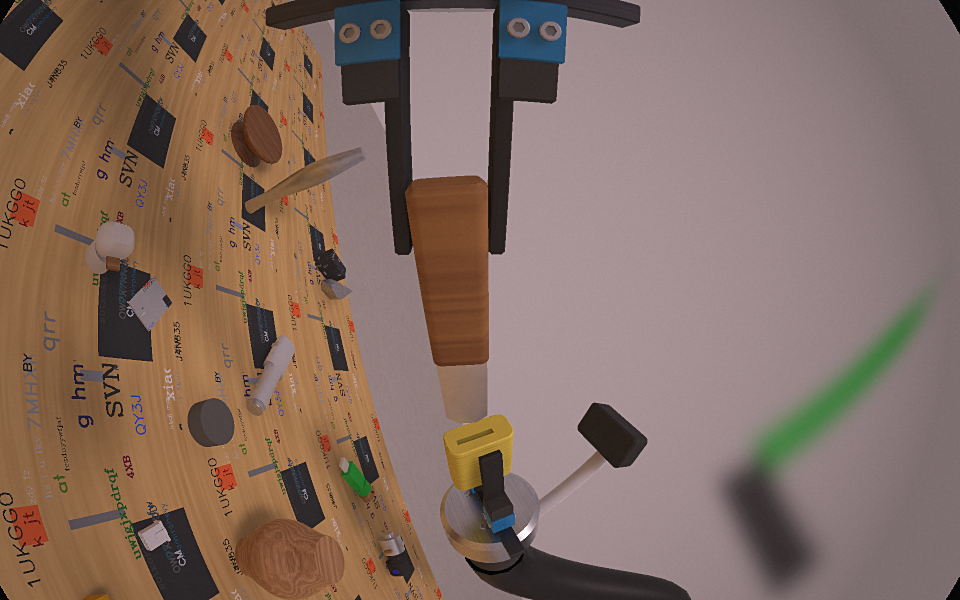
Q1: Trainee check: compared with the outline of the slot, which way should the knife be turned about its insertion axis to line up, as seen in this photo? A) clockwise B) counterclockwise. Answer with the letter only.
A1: B
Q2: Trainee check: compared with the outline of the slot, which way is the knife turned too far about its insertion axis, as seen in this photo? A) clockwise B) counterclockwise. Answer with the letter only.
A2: A
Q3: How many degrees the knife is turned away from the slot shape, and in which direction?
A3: 20° clockwise
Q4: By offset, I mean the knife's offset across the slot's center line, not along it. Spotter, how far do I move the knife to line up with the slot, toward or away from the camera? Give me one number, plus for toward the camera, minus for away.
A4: -5.4 mm
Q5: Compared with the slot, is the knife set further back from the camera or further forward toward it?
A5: Further forward
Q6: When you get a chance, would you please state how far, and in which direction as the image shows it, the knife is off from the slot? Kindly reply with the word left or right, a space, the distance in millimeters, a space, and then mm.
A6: left 3.5 mm
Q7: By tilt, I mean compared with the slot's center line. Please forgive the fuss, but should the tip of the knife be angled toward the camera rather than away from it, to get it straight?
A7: Yes
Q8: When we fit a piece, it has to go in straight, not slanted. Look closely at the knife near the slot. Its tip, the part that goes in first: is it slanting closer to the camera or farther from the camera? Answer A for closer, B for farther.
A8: B
